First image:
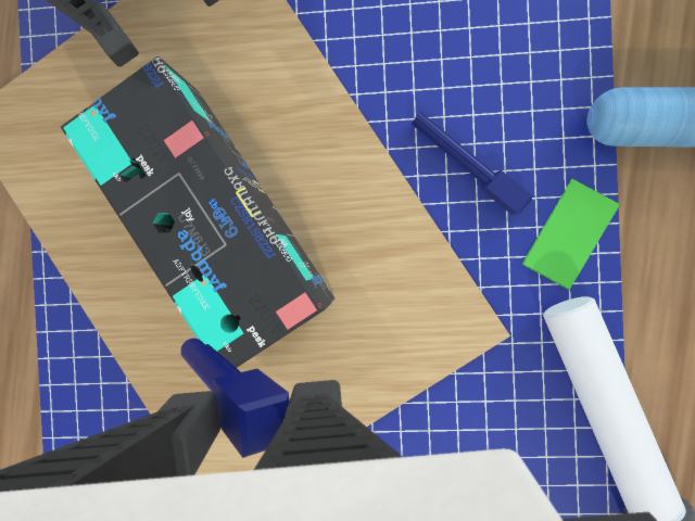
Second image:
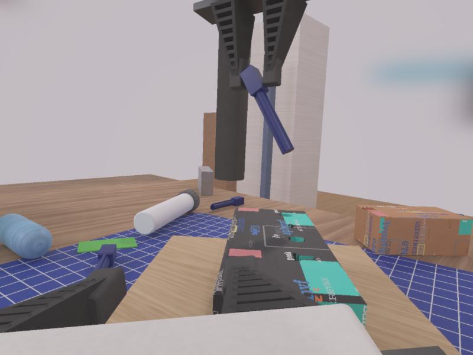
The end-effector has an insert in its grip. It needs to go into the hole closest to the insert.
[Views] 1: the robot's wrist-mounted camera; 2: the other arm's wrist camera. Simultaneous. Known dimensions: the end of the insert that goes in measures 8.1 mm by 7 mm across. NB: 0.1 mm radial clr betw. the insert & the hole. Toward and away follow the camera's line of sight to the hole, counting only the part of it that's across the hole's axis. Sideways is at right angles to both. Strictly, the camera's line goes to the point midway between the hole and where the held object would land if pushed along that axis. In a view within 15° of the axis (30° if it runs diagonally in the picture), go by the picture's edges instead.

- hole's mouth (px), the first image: (229, 323)
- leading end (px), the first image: (192, 349)
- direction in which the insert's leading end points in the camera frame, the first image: [-0.50, -0.06, 0.86]
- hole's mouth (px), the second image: (286, 215)
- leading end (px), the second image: (289, 150)
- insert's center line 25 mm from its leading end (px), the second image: (272, 117)
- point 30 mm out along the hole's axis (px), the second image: (289, 167)
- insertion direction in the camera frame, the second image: [-0.04, 0.99, 0.13]
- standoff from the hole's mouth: 40 mm
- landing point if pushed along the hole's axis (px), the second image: (285, 214)
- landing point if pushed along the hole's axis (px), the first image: (234, 328)
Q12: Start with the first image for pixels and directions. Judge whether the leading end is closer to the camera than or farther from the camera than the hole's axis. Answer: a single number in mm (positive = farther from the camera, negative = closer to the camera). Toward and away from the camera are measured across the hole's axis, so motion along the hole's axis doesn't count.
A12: -1
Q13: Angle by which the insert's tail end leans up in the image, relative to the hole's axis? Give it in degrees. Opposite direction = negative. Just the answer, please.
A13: -17
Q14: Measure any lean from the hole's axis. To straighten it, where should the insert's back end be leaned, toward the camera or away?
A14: It should be leaned away from the camera.
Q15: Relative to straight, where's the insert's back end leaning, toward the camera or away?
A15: It's leaning toward the camera.
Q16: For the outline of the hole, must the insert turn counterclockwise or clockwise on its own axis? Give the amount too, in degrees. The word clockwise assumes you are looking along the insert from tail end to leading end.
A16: 28° counterclockwise
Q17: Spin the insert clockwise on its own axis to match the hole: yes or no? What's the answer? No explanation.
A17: no
